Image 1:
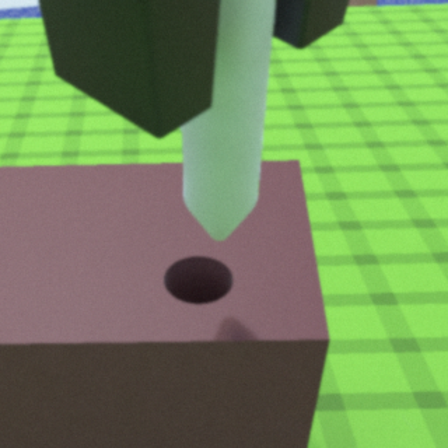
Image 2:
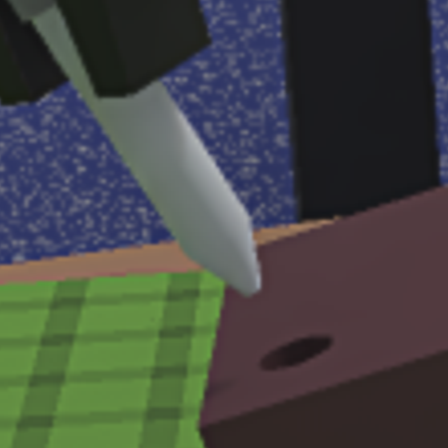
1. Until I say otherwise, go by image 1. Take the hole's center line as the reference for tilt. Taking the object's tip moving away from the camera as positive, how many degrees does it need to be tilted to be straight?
-13.5°
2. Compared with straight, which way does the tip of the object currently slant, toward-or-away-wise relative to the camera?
Away from the camera
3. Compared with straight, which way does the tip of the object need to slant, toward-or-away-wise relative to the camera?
Toward the camera
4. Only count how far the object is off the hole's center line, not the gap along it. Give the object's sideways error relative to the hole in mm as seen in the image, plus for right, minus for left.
+2.3 mm
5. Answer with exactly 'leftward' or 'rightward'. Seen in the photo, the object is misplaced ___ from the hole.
rightward
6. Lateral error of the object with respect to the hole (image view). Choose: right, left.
Right
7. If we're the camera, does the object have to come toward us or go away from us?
away from us
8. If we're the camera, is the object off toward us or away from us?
toward us
